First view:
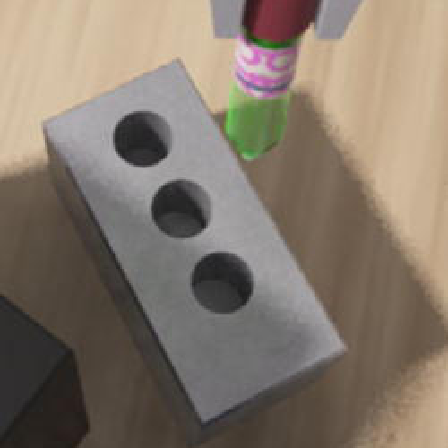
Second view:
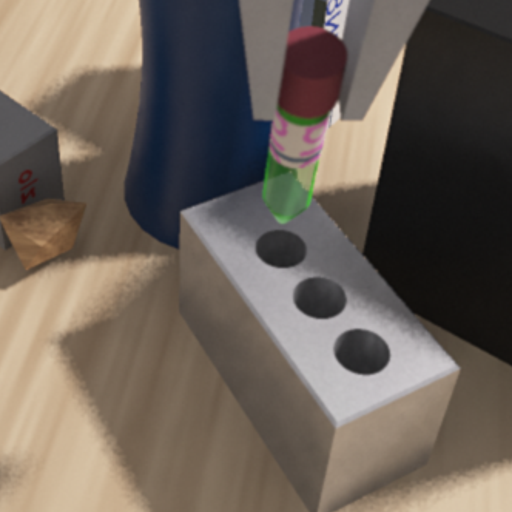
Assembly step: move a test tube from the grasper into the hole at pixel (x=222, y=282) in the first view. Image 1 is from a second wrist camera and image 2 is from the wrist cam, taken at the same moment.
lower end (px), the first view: [249, 154]
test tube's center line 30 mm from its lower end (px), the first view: [269, 40]
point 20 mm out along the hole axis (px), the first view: [232, 252]
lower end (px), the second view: [282, 218]
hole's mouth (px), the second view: [281, 248]
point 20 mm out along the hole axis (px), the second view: [289, 180]
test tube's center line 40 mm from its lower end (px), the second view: [308, 77]
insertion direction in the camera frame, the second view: [-0.02, 0.72, 0.70]
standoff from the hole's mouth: 24 mm
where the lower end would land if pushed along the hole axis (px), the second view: [272, 303]
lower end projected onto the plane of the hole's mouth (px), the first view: [235, 201]
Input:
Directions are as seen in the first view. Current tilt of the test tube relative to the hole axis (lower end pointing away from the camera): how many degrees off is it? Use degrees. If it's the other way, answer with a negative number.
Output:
-10.8
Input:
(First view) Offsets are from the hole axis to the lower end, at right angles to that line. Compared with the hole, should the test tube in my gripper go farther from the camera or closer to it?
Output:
It should go closer to the camera.
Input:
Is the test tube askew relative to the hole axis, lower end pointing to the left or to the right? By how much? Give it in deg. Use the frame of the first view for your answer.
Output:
right, 3.8°
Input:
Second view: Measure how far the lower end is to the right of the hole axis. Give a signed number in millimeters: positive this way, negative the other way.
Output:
0
